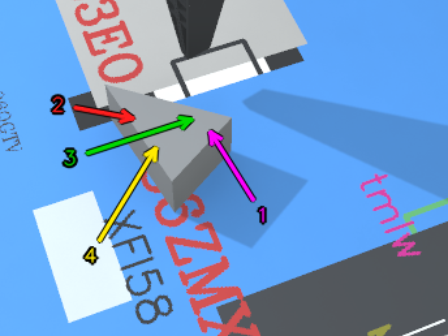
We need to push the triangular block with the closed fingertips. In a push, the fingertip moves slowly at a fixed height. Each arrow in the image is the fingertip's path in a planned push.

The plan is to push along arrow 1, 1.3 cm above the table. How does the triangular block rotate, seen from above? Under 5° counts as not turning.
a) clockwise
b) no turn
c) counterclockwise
c
